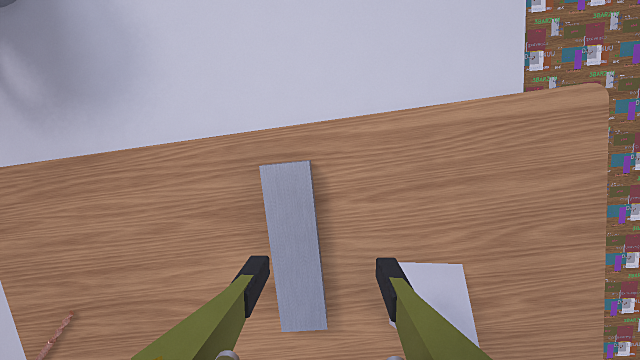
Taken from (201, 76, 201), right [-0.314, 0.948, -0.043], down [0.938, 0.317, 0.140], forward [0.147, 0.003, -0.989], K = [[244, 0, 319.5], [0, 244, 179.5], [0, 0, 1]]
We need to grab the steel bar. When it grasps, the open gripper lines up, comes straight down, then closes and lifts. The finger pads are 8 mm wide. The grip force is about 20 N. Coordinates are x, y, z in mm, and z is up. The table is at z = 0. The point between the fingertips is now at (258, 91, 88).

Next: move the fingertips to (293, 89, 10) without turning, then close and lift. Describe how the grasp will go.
A finger hits the steel bar on the way in.

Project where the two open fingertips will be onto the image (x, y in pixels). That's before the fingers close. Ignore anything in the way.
(279, 256) and (342, 257)

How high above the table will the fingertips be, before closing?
10 mm
